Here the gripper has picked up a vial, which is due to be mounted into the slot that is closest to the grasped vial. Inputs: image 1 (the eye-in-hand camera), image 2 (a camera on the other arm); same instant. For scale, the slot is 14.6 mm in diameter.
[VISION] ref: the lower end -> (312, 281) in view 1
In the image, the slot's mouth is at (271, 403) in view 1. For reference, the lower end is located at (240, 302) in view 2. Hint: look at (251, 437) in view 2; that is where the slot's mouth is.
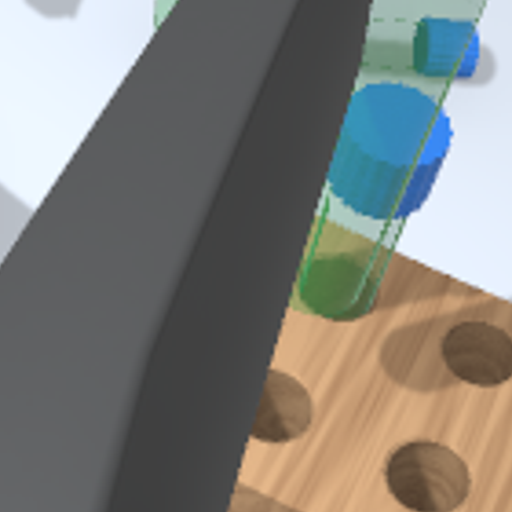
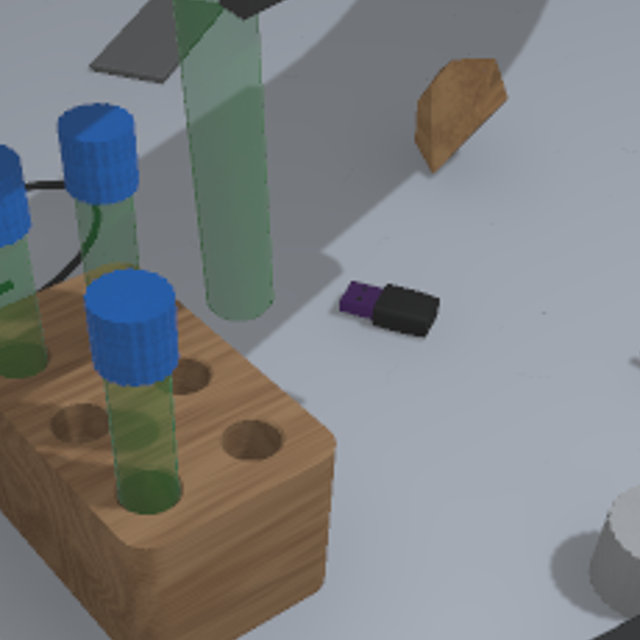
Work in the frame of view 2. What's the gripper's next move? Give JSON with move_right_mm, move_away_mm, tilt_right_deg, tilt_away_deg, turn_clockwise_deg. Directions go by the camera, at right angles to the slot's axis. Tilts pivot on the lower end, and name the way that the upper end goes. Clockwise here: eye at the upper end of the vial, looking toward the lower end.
{"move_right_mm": 2.3, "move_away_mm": 2.3, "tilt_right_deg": 4, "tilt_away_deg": 2, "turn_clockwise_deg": 0}
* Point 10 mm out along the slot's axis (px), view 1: (279, 379)
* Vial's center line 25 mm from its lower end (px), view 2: (231, 190)
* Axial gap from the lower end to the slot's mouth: 38.8 mm
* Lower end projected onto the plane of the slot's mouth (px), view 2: (241, 444)
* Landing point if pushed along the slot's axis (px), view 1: (277, 388)
